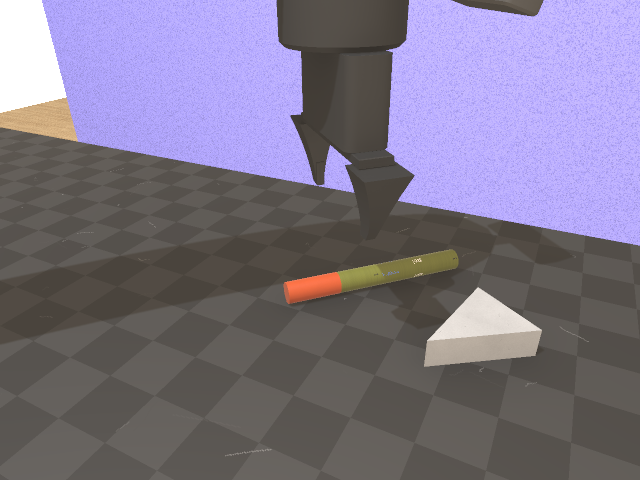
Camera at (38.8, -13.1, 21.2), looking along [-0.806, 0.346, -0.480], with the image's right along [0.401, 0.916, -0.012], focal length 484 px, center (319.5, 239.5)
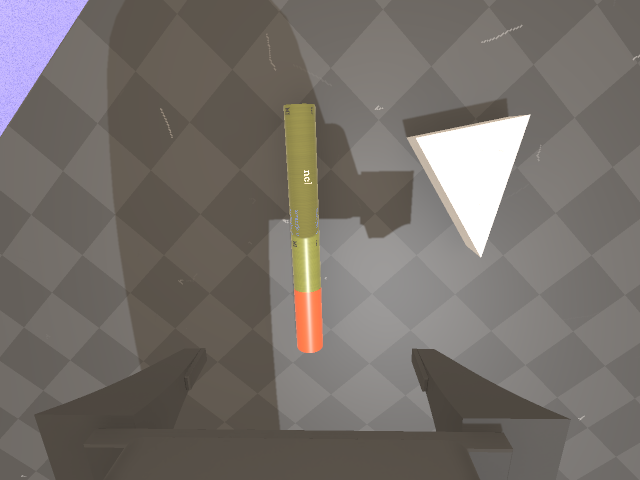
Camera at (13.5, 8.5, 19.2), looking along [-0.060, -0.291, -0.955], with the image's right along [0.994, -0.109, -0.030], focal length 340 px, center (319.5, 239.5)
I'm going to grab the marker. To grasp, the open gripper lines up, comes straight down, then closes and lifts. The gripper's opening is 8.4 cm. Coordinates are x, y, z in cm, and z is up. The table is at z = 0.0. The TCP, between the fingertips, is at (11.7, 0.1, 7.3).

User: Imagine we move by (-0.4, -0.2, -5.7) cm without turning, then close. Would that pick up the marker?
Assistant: No.
